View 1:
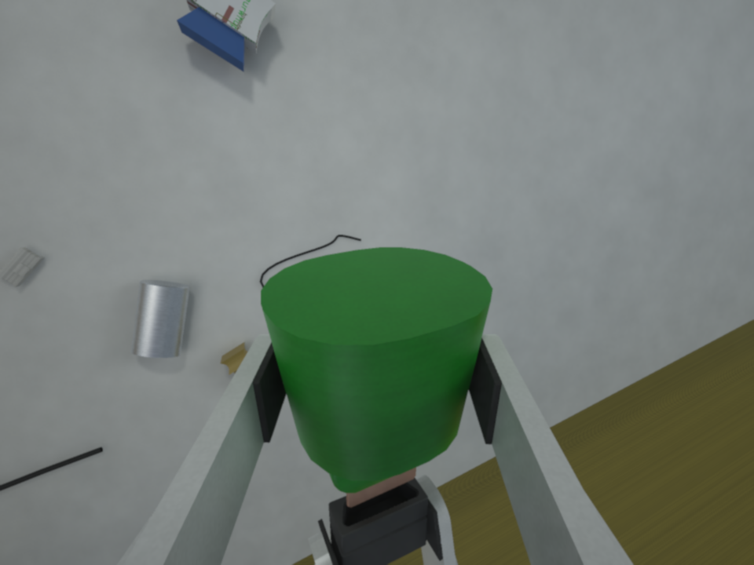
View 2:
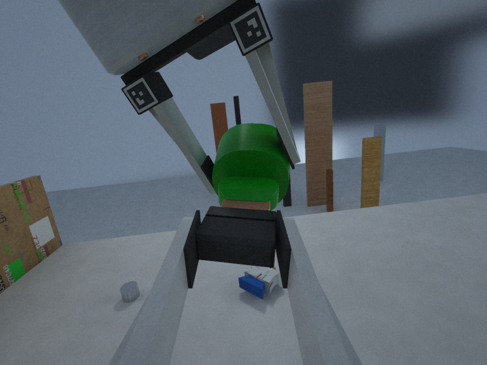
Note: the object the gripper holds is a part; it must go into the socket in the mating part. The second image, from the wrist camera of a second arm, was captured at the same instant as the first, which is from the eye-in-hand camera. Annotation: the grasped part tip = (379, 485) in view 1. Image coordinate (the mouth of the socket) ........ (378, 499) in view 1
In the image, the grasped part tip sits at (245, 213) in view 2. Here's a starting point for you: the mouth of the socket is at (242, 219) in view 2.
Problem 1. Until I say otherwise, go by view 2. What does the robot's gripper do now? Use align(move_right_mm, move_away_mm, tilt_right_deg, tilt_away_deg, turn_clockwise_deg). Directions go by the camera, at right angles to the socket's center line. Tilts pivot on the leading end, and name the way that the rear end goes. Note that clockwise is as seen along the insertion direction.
align(-0.4, -0.2, 4, 5, 0)
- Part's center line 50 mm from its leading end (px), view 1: (377, 365)
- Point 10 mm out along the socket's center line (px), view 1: (378, 477)
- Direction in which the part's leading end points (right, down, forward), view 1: [0.01, 0.91, 0.41]
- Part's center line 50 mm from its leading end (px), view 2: (251, 169)
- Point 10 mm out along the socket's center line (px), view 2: (245, 209)
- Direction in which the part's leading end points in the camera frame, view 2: [-0.10, 0.48, -0.87]
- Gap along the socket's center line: 6.1 mm
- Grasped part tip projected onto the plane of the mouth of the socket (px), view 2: (243, 220)
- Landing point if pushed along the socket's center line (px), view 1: (379, 498)
